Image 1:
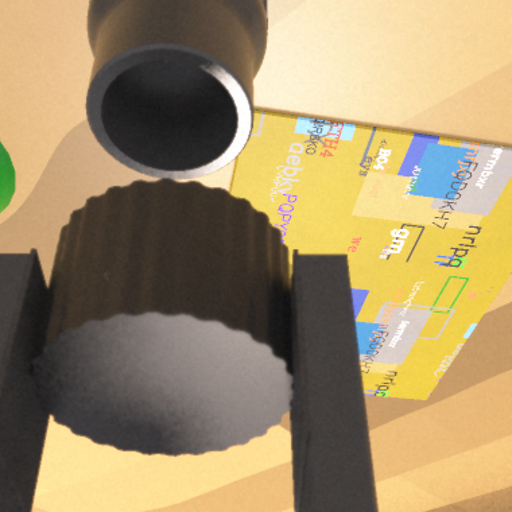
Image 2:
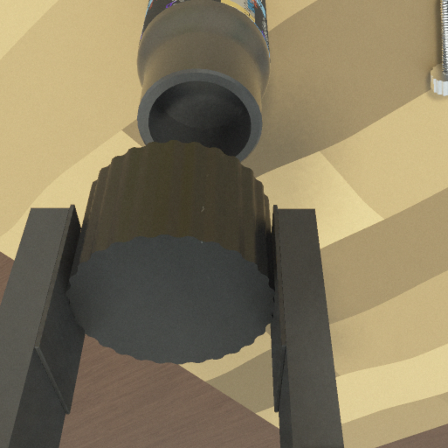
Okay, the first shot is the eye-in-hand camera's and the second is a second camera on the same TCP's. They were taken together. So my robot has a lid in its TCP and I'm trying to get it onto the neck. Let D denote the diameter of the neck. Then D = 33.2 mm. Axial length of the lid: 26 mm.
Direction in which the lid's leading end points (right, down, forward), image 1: [-0.01, -0.78, 0.62]
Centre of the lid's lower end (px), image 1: (175, 265)
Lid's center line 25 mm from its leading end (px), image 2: (173, 302)
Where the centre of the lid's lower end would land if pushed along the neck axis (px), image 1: (185, 129)
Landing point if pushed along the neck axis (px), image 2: (189, 119)
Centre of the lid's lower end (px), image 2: (180, 213)

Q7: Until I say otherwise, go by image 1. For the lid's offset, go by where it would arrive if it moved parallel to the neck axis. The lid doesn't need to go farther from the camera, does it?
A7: No, it doesn't.

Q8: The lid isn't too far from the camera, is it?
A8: Yes, it is.

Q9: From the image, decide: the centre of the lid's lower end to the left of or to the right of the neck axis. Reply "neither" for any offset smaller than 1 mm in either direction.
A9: Right
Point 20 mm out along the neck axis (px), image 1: (163, 188)
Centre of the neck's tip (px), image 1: (170, 119)

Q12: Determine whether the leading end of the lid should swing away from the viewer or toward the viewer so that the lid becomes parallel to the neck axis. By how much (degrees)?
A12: 0 degrees
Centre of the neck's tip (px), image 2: (200, 126)
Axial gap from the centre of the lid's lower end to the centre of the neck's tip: 36.4 mm
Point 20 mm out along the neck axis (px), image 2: (196, 174)
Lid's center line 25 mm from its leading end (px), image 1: (164, 387)
